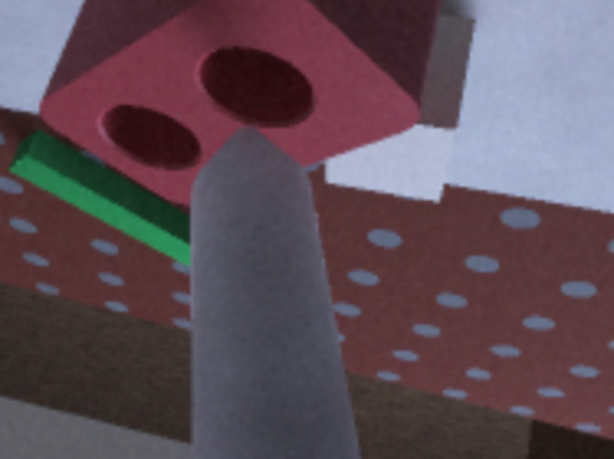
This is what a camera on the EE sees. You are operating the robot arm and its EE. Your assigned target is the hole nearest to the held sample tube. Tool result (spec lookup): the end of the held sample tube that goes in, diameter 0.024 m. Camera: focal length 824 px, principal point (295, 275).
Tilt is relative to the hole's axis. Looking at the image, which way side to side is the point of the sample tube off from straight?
Left
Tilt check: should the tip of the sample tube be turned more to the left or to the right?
right
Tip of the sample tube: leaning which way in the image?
Left
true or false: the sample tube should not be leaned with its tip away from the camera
true
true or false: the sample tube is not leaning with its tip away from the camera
false
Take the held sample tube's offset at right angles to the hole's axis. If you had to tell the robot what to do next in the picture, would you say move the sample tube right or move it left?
I'd say move it left.
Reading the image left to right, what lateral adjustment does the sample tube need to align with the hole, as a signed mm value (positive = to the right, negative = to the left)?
-1.2 mm
